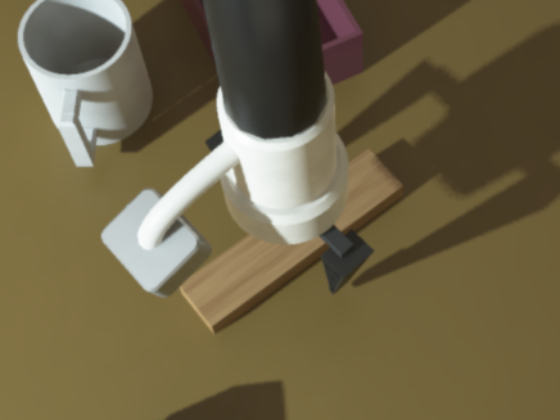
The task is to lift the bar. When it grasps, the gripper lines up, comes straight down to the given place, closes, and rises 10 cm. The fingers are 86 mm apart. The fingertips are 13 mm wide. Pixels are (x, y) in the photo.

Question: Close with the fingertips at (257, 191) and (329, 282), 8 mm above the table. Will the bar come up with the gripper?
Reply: Yes
